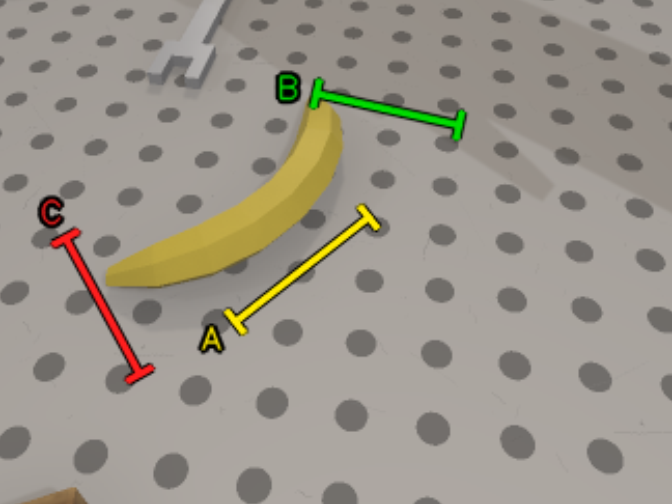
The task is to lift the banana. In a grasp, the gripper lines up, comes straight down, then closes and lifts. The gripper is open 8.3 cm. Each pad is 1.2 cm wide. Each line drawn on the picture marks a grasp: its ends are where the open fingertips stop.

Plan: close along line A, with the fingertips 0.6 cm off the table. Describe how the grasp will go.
The fingers miss it, and close on air.
